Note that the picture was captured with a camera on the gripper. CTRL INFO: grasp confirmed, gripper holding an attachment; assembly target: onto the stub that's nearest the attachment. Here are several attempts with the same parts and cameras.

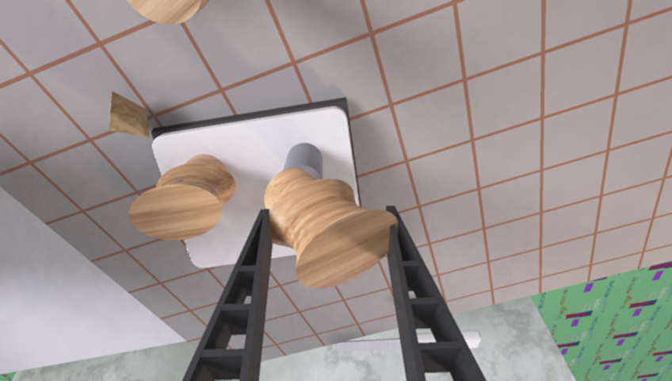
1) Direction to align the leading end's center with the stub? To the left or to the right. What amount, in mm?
Right, 3 mm
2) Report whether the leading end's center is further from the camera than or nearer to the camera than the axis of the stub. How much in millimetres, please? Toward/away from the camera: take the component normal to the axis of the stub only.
Further, 1 mm

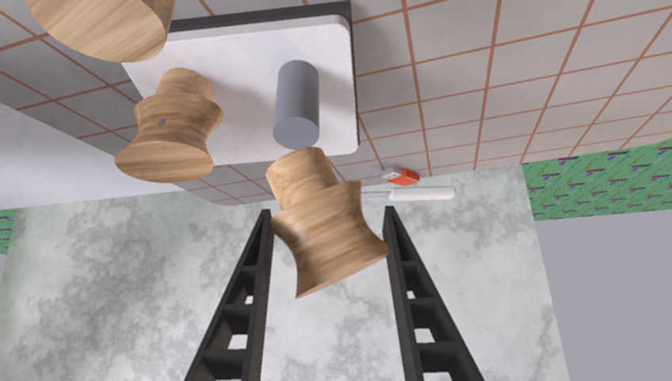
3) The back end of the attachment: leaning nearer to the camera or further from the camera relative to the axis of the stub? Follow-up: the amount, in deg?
Further, 15 degrees
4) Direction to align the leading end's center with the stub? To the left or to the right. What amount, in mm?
0 mm
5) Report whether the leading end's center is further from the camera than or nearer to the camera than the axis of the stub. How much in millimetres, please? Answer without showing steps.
0 mm

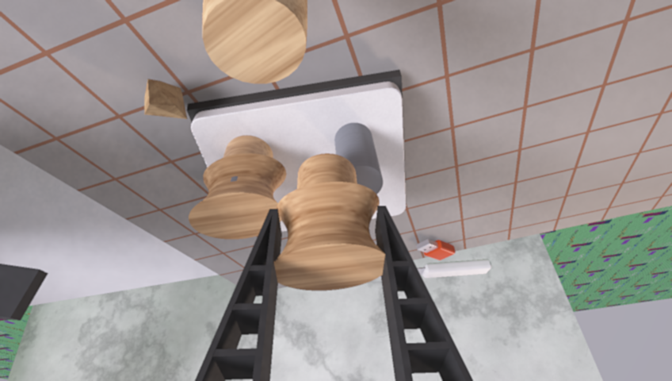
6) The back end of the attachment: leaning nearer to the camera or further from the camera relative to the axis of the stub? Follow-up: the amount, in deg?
Further, 5 degrees
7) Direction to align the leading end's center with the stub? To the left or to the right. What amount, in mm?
Right, 12 mm
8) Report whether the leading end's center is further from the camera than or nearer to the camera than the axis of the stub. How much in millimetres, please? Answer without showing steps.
Nearer, 7 mm

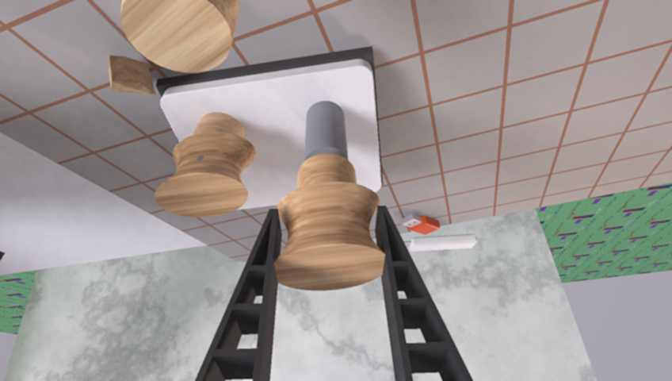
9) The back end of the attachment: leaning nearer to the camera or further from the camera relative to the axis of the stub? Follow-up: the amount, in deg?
0 degrees
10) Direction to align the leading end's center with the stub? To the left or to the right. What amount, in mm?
0 mm
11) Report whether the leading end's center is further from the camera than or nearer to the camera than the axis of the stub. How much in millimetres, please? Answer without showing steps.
0 mm

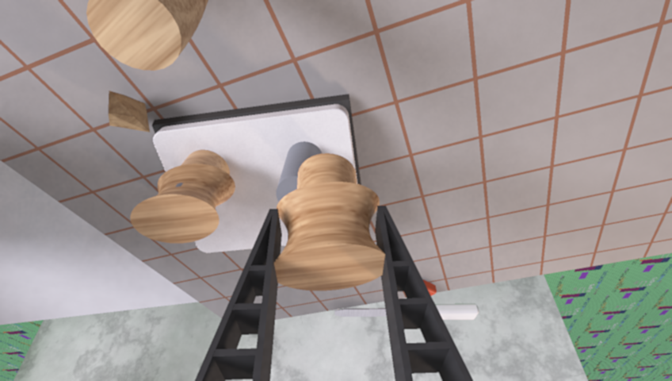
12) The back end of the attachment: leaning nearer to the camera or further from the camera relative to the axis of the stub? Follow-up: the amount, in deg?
Further, 12 degrees
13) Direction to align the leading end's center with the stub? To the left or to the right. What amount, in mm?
Left, 10 mm
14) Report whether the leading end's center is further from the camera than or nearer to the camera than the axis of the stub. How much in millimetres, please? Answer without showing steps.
Nearer, 13 mm

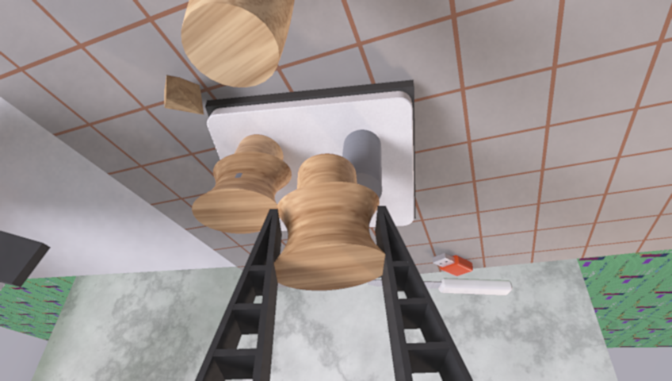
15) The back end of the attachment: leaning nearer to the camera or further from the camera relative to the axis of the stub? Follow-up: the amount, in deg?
Further, 5 degrees
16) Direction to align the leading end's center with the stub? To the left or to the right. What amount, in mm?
Right, 13 mm
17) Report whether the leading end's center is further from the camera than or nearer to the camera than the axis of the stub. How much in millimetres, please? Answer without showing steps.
Nearer, 7 mm

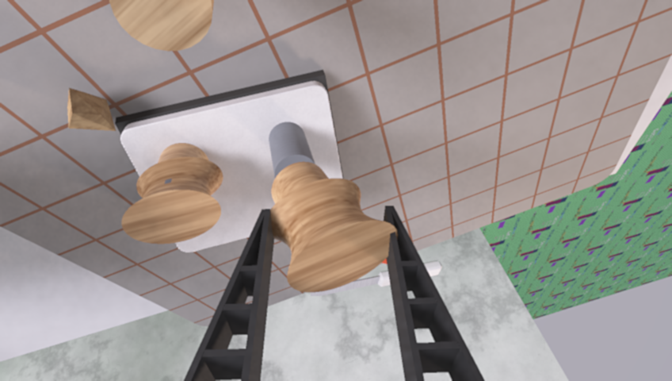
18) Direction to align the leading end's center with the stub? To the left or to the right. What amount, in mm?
0 mm
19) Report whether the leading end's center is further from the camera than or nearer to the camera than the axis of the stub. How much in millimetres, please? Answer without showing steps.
0 mm

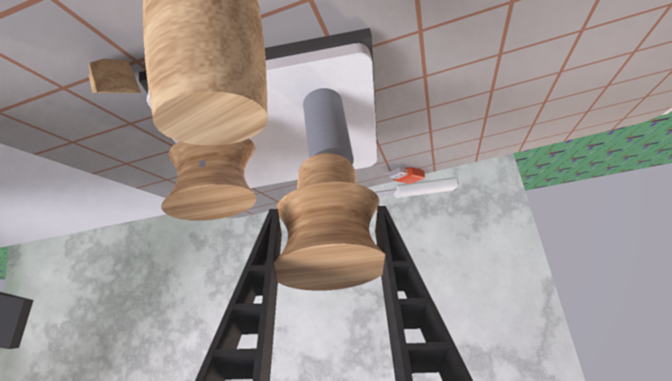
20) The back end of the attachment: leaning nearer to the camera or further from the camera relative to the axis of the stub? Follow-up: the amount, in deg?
Nearer, 12 degrees
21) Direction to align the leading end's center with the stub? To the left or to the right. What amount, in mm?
Right, 3 mm
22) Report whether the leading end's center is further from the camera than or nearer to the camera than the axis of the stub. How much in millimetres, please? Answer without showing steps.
Nearer, 1 mm
